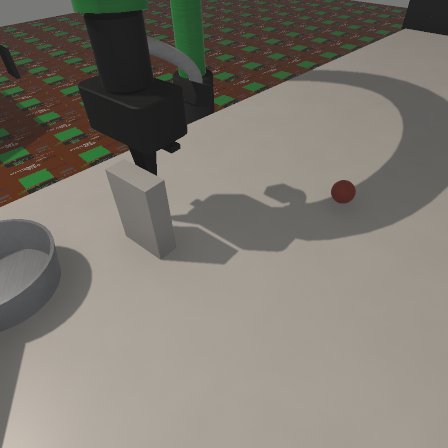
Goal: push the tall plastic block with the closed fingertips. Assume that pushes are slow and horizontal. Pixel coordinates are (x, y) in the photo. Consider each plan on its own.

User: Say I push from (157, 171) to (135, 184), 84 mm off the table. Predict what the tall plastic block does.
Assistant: It starts to tip over.

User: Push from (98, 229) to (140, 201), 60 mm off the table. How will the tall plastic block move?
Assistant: It starts to tip over.
